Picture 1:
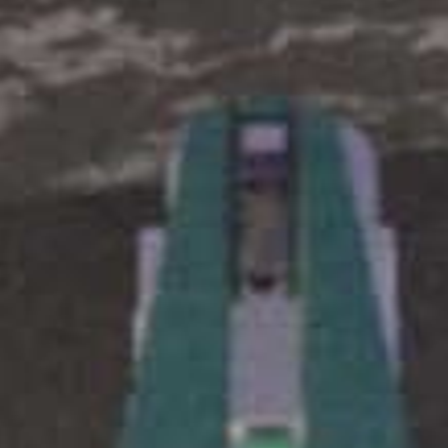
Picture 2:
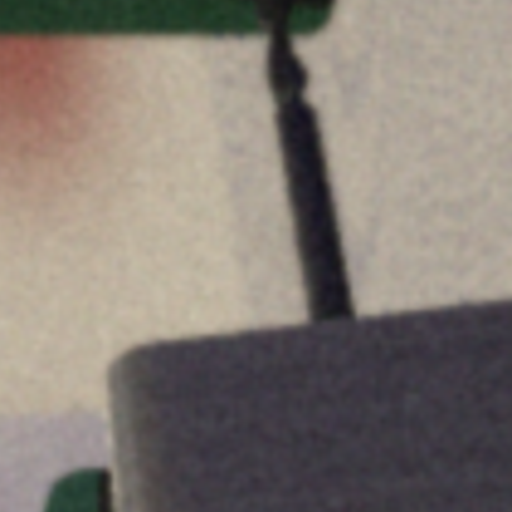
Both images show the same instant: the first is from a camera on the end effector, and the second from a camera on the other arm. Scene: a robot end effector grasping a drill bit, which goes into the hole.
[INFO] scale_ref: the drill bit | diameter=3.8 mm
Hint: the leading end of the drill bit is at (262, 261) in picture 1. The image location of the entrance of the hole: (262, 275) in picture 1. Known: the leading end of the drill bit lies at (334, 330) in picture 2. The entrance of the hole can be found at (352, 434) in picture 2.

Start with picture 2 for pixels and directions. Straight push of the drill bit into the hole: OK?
Yes. It's lined up and straight, so slide it straight in.
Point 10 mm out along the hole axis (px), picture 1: (262, 262)
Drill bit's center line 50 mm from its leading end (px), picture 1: (263, 168)
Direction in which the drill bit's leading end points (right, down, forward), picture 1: [-0.02, 0.18, 0.98]
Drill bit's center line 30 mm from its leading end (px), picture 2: (285, 63)
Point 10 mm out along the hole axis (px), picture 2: (333, 332)
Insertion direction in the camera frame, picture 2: [0.16, 0.85, -0.49]
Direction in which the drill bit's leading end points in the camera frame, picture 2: [0.16, 0.86, -0.49]
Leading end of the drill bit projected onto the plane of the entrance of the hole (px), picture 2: (354, 434)
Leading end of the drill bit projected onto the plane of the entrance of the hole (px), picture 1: (262, 273)
